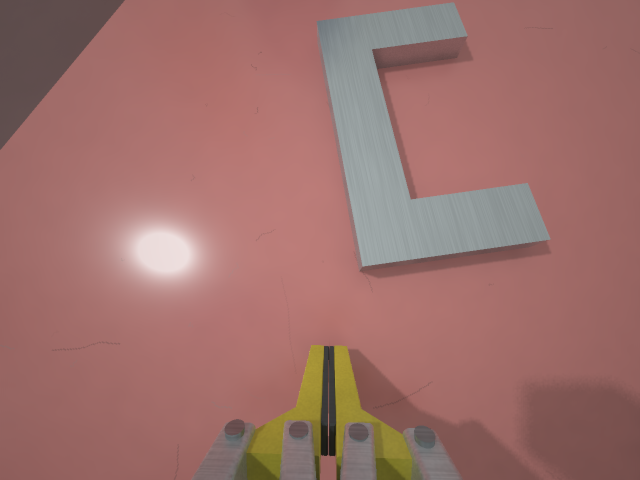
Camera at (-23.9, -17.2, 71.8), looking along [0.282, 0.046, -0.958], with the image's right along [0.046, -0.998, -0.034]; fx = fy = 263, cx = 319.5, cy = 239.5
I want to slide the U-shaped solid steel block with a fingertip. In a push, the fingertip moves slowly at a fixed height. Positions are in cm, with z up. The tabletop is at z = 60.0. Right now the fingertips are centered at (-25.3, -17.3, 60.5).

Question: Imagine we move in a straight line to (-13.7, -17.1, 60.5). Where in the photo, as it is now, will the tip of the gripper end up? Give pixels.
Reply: (332, 114)

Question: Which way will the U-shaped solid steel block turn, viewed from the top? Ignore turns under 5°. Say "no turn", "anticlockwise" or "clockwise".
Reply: no turn

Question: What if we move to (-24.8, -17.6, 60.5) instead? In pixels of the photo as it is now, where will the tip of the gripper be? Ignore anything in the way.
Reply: (336, 342)
